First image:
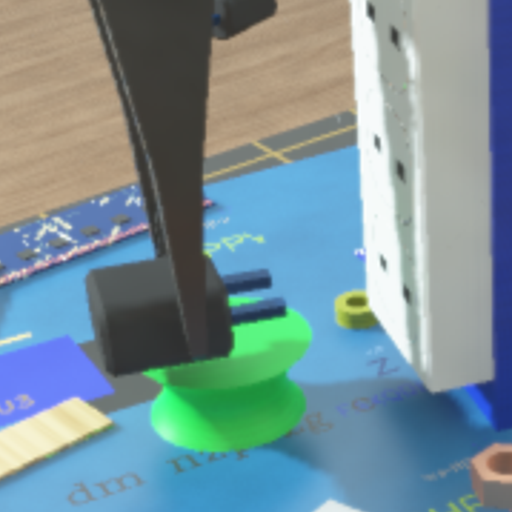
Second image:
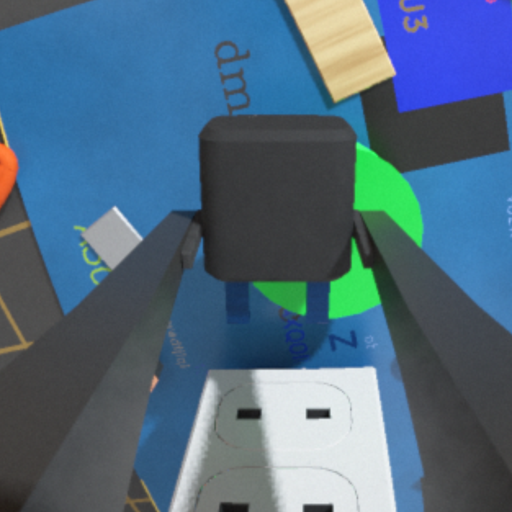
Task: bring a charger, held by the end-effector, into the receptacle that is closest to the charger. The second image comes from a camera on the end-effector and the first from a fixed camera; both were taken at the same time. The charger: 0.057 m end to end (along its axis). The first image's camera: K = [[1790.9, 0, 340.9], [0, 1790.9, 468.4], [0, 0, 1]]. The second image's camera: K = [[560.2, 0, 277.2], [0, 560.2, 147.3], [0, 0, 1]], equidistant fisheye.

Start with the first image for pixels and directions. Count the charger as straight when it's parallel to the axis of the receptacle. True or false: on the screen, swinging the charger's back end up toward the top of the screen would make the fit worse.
True
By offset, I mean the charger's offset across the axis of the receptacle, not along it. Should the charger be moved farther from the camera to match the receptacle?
Yes
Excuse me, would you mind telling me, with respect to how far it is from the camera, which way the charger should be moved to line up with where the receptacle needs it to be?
Farther from the camera
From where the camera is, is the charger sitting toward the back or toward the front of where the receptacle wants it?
front
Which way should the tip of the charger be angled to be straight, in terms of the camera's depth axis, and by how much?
Away from the camera, 2.5°
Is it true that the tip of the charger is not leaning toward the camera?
No
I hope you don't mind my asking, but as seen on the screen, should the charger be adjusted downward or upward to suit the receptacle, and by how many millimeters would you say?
Downward, 3.2 mm
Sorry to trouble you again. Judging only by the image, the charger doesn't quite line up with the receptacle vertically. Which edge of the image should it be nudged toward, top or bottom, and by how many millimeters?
Bottom, 3.2 mm
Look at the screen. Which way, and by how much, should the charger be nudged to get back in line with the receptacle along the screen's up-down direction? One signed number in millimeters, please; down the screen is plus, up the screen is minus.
+3.2 mm
